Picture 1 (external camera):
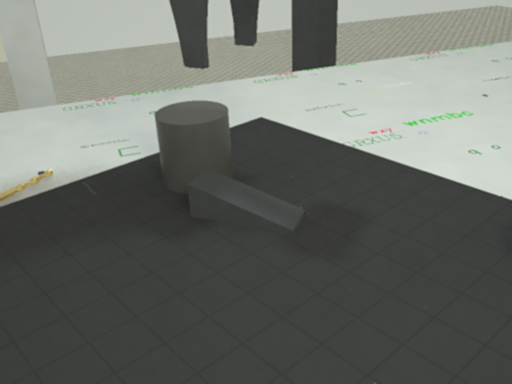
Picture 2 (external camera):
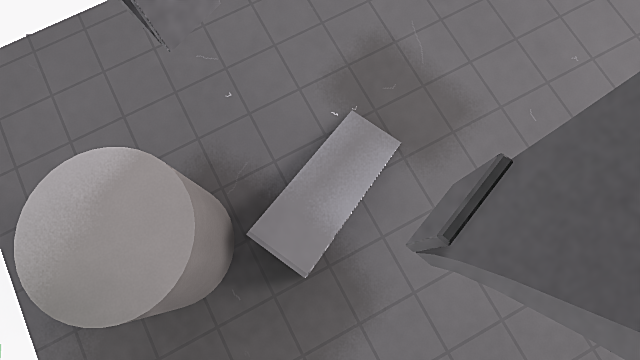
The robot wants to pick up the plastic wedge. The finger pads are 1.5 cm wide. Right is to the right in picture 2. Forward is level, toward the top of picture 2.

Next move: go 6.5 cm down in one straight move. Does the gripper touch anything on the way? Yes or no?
No
